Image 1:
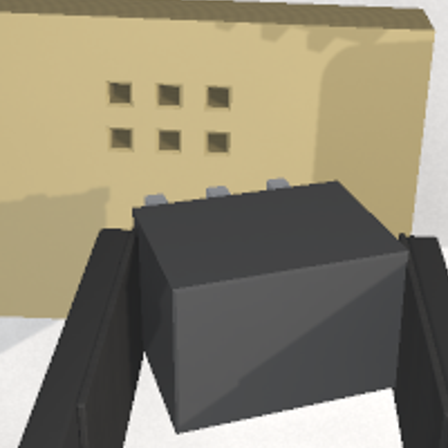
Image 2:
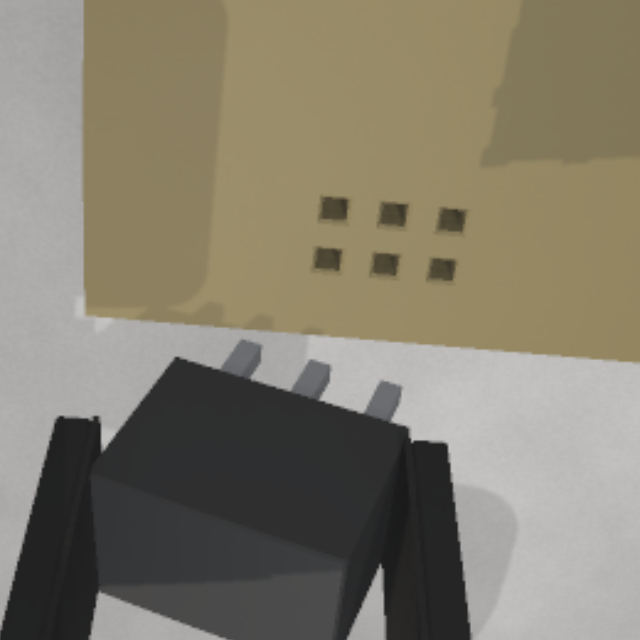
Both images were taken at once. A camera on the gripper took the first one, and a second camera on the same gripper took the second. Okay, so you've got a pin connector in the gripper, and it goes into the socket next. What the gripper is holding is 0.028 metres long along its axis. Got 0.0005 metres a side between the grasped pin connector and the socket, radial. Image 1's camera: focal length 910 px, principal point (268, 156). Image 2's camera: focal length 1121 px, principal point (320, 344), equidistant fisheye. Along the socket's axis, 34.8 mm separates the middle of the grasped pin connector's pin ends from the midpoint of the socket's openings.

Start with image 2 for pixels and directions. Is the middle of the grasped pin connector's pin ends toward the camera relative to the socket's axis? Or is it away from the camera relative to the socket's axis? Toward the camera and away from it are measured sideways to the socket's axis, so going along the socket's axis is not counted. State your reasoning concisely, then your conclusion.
Image 2: leading end at (316, 398), socket at (390, 241)
Image 1: leading end at (215, 223), socket at (168, 119)
Let g be the gap along the axis, d the offset away from image 2's camera, and s the offset to the right in image 2
s ≈ -9.8 mm
In image 2 it looks 16.3 mm out along the axis: 0.53 g + 0.85 d + 0.05 s = 16.3
In image 1 it looks 11.1 mm out along the axis: 0.39 g - 0.84 d + 0.39 s = 11.1
Solving: g = 34.5 mm, d = -1.8 mm
Final answer: Toward
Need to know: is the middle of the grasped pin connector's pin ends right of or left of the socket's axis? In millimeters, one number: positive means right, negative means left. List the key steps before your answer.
Leading end at (316, 398), socket at (390, 241)
Gap along the axis ≈ 34.8 mm
Pushed straight in, it lands at (317, 233)
Its miss has a component of 72.5 px left
Scale that way ≈ 7.39 px/mm
Offset = 72.5 / 7.39 = 9.8 mm
Final answer: -9.8
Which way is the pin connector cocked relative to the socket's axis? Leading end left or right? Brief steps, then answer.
Leading end at (316, 398)
20 mm back along its center line: (245, 520)
If it were straight, that would be at (316, 531)
The difference has a component of 70.8 px left
At about 10.32 px/mm, that's 70.8 / 10.32 = 6.9 mm
Its rear end leans asin(6.9 / 20) = 20° that way, so its leading end points right
Final answer: Right
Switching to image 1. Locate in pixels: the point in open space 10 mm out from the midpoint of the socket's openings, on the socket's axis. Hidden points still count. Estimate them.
(161, 143)
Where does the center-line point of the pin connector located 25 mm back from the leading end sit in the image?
(283, 326)
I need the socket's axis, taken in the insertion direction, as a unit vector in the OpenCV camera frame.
[0.01, -0.41, 0.91]
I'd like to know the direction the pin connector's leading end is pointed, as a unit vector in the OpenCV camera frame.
[-0.33, -0.37, 0.87]
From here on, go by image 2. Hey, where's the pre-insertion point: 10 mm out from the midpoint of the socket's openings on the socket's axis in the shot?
(394, 282)
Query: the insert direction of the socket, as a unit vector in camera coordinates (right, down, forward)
[0.00, -0.60, 0.80]
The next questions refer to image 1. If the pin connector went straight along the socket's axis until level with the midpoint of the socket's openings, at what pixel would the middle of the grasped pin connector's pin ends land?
(229, 122)
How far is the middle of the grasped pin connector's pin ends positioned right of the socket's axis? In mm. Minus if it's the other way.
9.8
